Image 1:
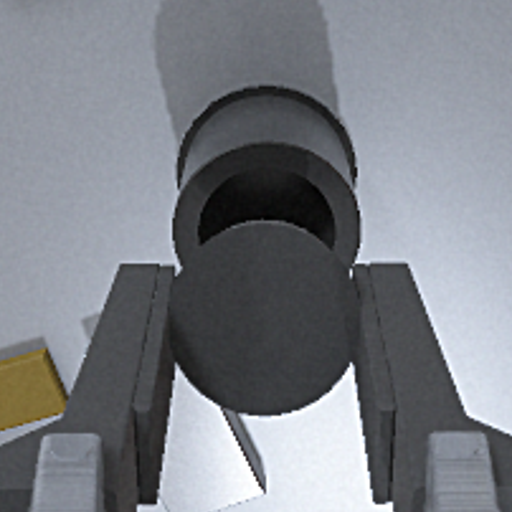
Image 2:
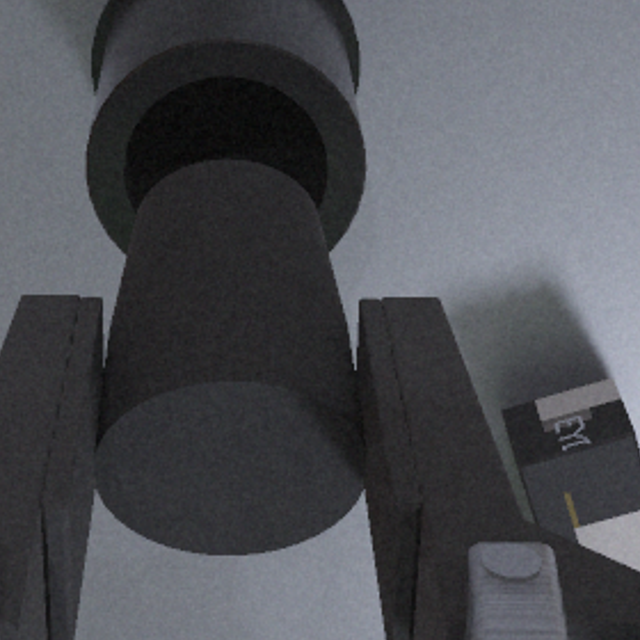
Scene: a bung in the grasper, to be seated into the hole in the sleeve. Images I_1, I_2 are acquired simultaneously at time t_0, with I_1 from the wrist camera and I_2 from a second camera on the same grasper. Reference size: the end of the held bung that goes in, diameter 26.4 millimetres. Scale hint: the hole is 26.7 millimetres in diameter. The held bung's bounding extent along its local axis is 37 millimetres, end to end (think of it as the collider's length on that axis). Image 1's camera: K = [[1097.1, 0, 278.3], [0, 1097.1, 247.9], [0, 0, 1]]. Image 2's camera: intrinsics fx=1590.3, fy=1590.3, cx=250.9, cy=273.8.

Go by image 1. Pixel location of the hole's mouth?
[266, 233]
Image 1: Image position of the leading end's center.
[266, 287]
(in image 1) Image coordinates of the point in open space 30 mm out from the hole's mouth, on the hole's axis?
[267, 295]
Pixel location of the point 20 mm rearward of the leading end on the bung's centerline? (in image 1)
[265, 303]
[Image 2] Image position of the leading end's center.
[227, 230]
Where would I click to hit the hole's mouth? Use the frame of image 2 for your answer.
[226, 172]
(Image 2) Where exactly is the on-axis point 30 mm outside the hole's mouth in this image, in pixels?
[226, 282]
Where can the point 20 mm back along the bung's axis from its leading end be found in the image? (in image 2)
[229, 354]
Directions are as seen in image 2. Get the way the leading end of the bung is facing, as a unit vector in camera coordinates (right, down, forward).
[-0.02, -0.70, 0.72]
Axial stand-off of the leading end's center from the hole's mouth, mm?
21.3 mm
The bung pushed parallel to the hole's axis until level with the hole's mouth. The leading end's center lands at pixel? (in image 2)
[227, 156]
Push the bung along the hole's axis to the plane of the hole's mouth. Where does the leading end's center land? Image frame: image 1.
[266, 244]
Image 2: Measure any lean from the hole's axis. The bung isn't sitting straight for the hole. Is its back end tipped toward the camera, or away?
Away
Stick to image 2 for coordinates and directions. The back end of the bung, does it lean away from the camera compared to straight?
Yes
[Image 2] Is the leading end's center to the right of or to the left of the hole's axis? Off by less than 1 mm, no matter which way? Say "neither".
neither
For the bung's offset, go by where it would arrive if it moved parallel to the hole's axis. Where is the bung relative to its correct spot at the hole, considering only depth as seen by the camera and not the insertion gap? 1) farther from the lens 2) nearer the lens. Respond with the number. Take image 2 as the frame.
2
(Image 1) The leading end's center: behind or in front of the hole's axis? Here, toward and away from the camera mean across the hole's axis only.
Behind
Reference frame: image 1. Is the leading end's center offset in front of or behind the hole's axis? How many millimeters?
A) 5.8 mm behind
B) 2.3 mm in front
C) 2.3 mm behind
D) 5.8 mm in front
C
